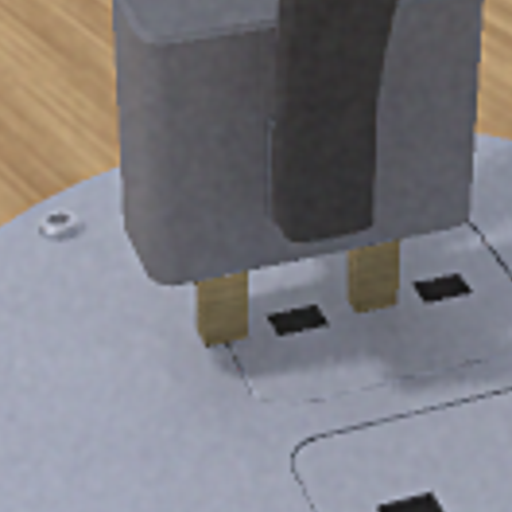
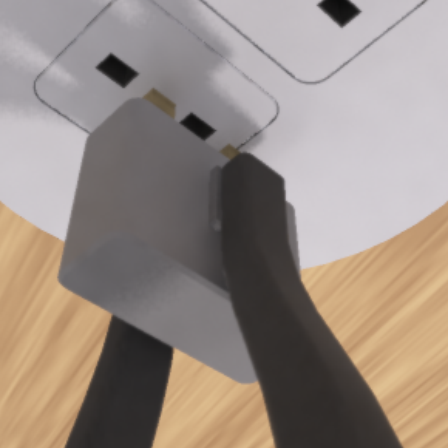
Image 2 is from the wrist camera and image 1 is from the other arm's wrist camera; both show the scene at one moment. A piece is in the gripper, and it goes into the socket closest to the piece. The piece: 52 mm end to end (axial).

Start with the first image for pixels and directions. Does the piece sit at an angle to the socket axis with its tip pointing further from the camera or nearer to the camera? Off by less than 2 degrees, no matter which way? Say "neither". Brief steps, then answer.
Tip at (298,320)
10 mm back along its center line: (298,261)
If it were straight, that would be at (298,260)
The difference has a component of 0.4 px nearer to the camera
At about 4.21 px/mm, that's 0.4 / 4.21 = 0.1 mm
Its rear end leans asin(0.1 / 10) = 1° that way, so its tip points further from the camera
Answer: neither

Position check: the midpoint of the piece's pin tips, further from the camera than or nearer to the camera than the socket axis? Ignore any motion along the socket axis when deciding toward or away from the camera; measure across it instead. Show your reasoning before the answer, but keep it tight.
The first image: tip at (298,320), socket at (371,303)
The second image: tip at (196,128), socket at (158,100)
Let g be the gap along the axis, d the offset away from the first image's camera, and s the offset to the right in the first image
s ≈ -10.2 mm
In the first image it looks -2.4 mm out along the axis: 0.81 g + 0.59 d + 0.01 s = -2.4
In the second image it looks 9.1 mm across the axis (right is positive): -0.83 d - 0.56 s = 9.1
Solving: g = 0.1 mm, d = -4.1 mm
Answer: nearer

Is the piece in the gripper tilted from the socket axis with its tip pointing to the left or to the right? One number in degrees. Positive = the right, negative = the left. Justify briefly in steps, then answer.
Tip at (298,320)
10 mm back along its center line: (298,261)
If it were straight, that would be at (298,260)
The difference has a component of 0.5 px to the right
At about 7.33 px/mm, that's 0.5 / 7.33 = 0.1 mm
Its rear end leans asin(0.1 / 10) = 1° that way, so its tip points to the left
Answer: -1
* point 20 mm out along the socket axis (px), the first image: (373,184)
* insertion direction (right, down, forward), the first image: [-0.04, 0.85, 0.52]
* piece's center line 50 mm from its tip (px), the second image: (189,307)
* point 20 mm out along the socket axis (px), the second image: (150,162)
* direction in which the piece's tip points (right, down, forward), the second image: [-0.02, -0.66, 0.75]
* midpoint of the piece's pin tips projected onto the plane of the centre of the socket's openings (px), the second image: (196,127)
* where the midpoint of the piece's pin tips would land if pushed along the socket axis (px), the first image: (298,321)
